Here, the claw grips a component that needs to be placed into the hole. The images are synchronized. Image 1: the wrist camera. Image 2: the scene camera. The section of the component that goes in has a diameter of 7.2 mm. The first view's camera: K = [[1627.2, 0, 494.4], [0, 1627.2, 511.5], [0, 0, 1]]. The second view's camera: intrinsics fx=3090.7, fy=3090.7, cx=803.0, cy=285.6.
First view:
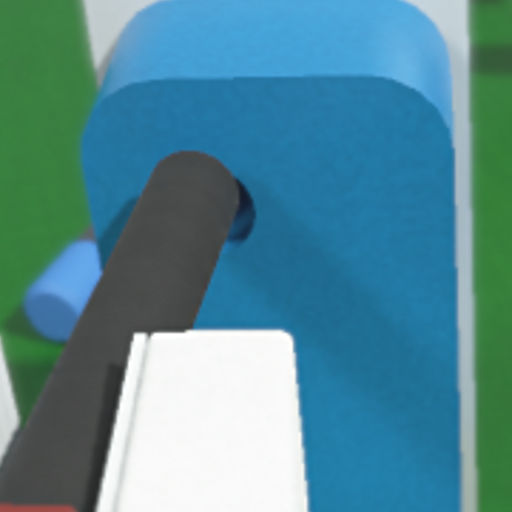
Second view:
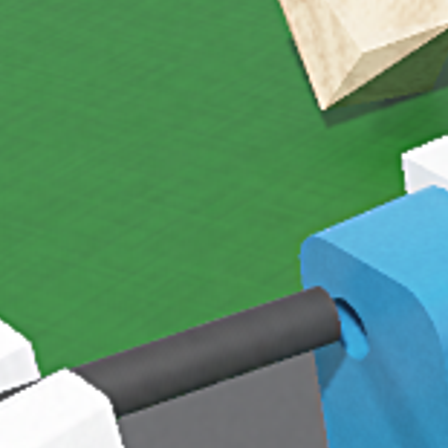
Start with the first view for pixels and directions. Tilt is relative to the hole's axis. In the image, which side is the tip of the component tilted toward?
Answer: Right
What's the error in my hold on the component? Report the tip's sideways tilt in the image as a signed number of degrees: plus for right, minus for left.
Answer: 4°
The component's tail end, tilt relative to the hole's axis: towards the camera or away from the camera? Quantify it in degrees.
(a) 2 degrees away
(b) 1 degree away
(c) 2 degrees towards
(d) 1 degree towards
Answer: c
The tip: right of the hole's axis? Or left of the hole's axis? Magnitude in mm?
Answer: 1.2 mm left
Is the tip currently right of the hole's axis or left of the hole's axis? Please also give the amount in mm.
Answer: 1.2 mm left
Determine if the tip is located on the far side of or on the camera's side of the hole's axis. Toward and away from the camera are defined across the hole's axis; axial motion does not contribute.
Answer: camera's side
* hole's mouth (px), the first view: [205, 211]
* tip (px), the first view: [194, 193]
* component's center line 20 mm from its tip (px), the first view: [142, 310]
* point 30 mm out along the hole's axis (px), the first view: [159, 422]
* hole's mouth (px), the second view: [348, 328]
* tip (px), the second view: [325, 314]
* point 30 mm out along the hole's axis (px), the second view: [133, 426]
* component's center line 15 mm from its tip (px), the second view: [213, 352]
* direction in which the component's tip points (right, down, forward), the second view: [0.79, -0.29, 0.54]
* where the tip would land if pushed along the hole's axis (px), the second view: [344, 306]
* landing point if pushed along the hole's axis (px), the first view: [197, 177]
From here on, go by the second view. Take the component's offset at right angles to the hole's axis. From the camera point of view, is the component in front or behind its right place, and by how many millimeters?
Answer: In front, 1.4 mm
